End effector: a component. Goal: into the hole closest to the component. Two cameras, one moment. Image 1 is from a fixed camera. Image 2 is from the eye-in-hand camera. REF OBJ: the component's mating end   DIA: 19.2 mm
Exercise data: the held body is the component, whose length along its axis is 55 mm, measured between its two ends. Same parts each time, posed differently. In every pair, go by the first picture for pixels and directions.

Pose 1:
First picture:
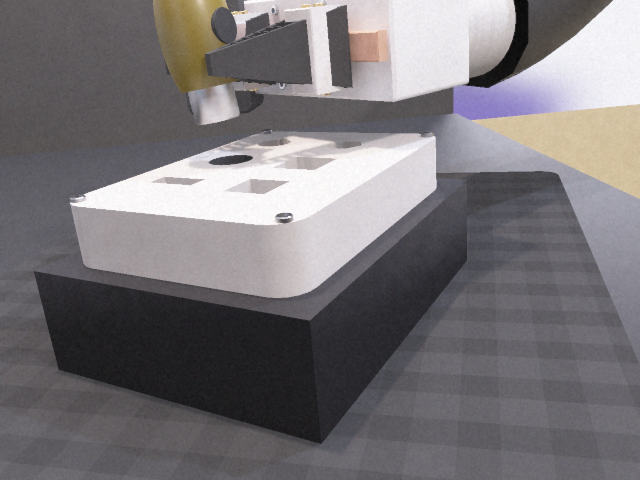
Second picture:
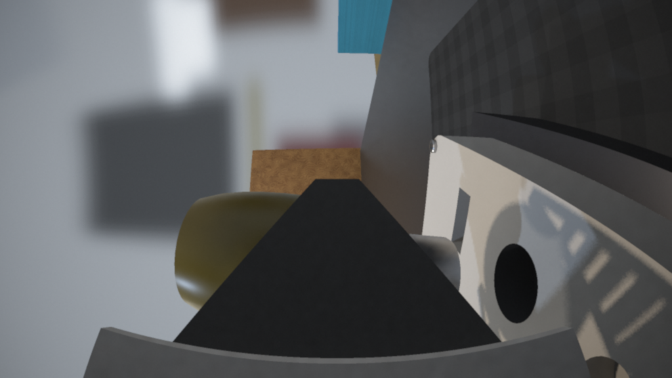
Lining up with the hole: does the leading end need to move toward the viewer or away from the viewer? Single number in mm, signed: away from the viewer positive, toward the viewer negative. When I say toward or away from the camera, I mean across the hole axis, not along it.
2
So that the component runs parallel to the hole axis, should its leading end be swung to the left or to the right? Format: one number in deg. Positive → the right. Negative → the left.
-6.7
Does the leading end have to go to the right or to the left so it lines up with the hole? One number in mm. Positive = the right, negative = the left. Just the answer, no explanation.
3
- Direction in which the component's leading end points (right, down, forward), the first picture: [0.20, 0.93, 0.30]

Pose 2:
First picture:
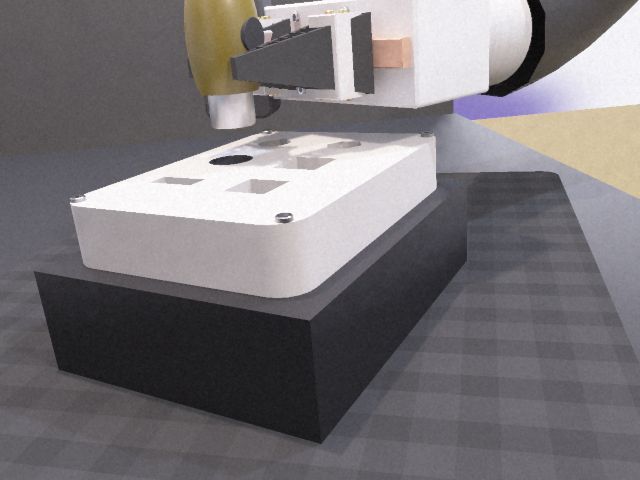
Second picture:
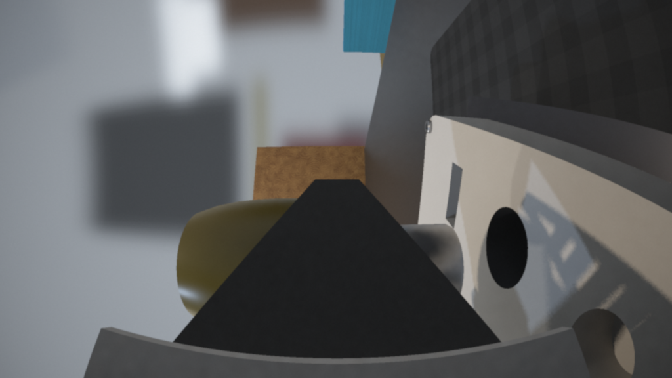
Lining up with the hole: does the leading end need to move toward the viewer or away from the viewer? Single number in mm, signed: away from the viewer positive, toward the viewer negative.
1
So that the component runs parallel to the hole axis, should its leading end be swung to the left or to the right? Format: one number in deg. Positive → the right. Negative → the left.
0.1
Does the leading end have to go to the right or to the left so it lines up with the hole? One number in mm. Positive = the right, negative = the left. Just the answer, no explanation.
-3
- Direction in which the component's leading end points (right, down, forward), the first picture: [0.08, 0.94, 0.34]

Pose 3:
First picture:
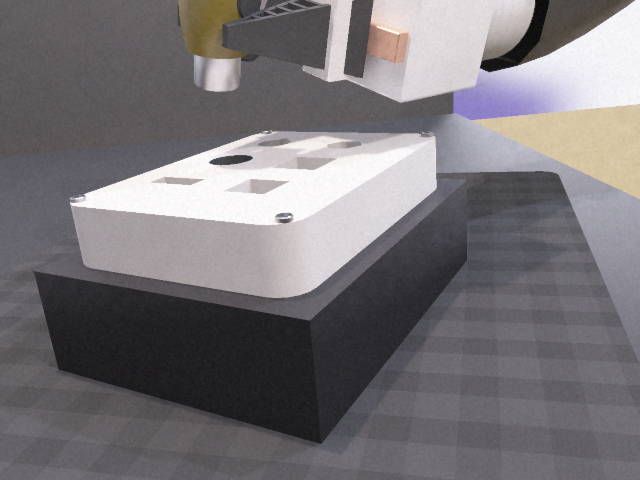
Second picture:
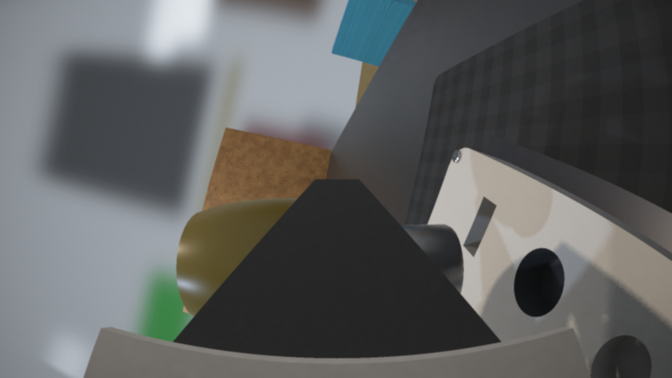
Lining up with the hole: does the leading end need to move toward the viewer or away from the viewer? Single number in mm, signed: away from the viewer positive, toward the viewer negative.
0
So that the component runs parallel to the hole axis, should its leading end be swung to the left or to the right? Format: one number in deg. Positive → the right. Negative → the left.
8.2
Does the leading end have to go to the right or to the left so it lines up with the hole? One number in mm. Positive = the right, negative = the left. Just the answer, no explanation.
2
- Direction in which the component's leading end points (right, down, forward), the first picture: [-0.10, 0.85, 0.52]

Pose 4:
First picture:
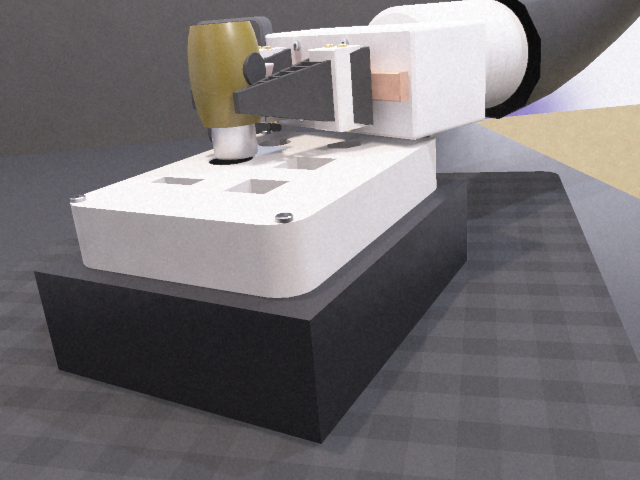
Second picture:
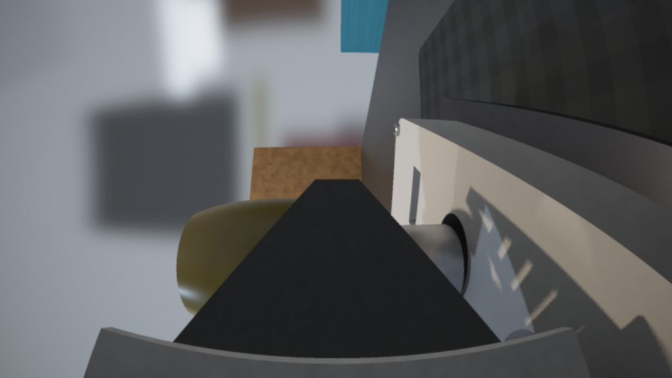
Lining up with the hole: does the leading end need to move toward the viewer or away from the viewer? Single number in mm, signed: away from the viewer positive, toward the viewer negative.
-2
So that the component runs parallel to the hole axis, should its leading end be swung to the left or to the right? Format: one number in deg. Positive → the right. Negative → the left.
0.0
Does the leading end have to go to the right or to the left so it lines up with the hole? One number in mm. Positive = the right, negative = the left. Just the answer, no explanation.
-3
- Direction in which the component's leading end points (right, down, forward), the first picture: [0.08, 0.94, 0.34]

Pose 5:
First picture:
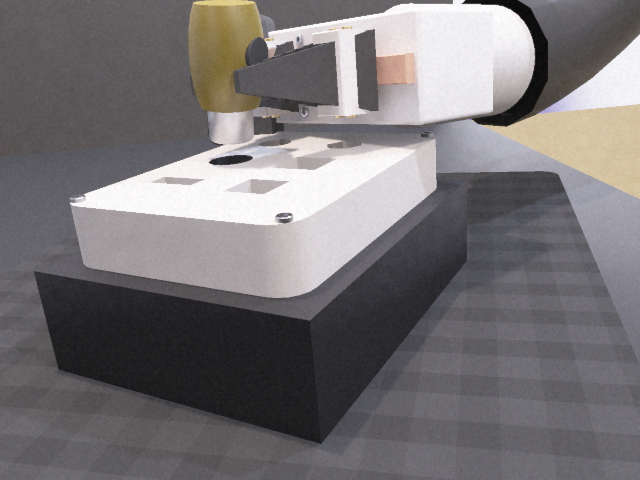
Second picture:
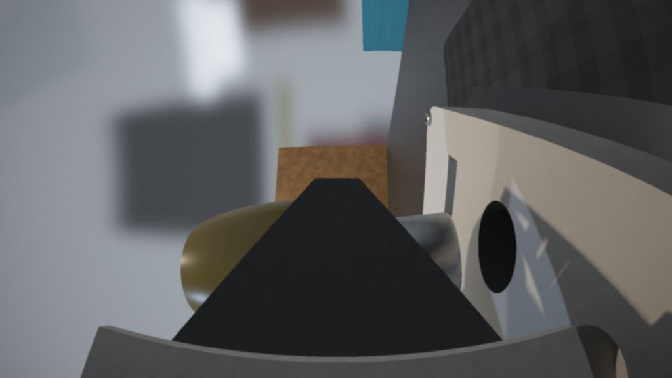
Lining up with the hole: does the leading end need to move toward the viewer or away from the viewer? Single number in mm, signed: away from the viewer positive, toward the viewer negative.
1
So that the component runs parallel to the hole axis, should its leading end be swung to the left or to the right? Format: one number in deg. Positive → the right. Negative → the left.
3.8
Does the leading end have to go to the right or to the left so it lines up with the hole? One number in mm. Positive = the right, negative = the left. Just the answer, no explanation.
-2
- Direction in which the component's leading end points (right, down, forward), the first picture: [0.00, 0.90, 0.43]

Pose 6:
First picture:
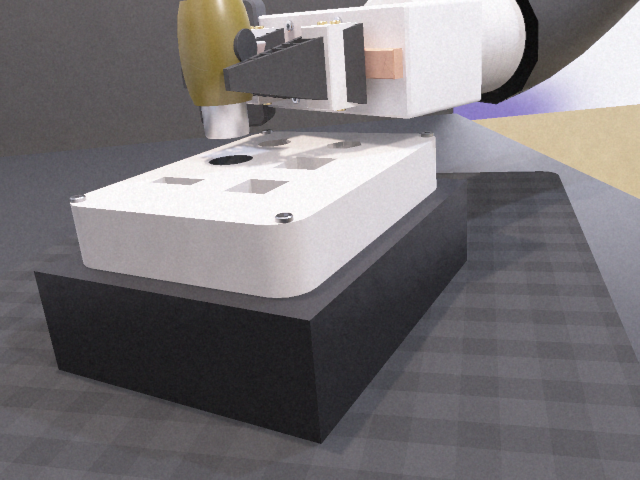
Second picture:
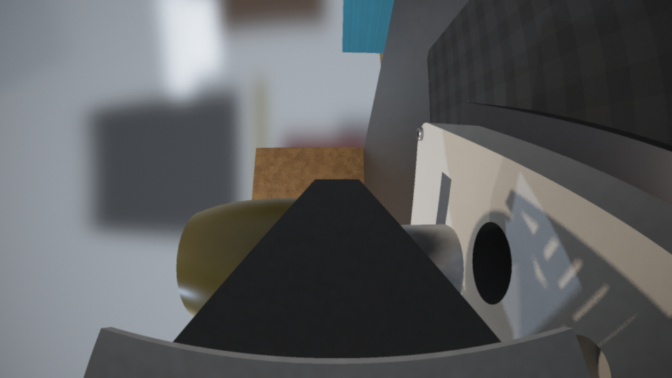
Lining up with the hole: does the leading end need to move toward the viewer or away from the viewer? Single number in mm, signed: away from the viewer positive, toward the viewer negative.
0
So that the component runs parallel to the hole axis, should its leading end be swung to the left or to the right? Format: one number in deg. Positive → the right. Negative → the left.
0.0
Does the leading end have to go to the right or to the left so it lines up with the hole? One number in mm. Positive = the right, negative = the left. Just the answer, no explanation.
0
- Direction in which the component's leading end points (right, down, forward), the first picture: [0.08, 0.94, 0.34]
